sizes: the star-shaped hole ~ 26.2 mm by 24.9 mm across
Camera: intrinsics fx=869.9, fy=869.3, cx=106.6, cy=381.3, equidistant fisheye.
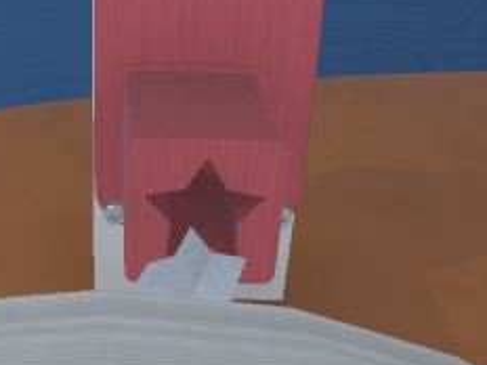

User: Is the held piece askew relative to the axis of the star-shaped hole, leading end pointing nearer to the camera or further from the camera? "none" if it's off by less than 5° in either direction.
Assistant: further

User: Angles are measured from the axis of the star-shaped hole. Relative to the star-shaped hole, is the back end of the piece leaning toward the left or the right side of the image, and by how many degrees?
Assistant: Toward the left side, 16 degrees

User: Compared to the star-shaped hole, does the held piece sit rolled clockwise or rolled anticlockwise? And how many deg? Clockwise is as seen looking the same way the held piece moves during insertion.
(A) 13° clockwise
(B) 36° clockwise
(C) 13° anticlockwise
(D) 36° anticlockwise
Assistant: C

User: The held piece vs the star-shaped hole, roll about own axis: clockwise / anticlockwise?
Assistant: anticlockwise

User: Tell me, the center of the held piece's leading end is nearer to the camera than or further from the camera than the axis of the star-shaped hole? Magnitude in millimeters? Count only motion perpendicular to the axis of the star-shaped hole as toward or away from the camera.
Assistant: 5.8 mm further

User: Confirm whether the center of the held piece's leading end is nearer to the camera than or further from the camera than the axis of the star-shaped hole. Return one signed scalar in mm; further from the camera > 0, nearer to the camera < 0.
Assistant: 5.8

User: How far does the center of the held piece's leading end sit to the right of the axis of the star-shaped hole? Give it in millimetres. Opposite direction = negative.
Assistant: -3.3

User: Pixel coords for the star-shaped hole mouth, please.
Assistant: [204, 214]

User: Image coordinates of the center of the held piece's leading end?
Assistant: [199, 275]

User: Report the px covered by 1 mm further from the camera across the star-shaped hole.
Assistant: 4.0

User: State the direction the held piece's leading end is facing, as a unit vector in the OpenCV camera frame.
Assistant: [0.30, -0.54, 0.79]

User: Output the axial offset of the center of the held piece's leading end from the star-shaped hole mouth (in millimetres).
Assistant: 15.0

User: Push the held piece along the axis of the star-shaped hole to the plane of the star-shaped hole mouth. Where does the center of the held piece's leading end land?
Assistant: [193, 239]

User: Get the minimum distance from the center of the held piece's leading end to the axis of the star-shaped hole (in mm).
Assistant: 6.7
